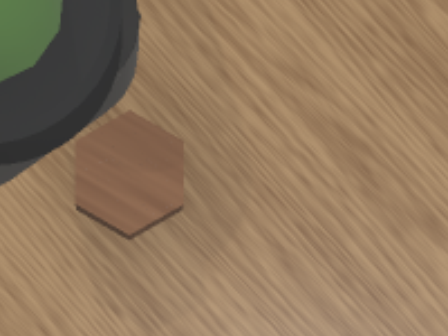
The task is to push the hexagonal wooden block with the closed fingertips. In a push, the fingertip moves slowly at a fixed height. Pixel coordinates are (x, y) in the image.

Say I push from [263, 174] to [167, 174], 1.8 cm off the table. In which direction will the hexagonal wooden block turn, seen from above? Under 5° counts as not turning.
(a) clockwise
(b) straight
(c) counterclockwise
b
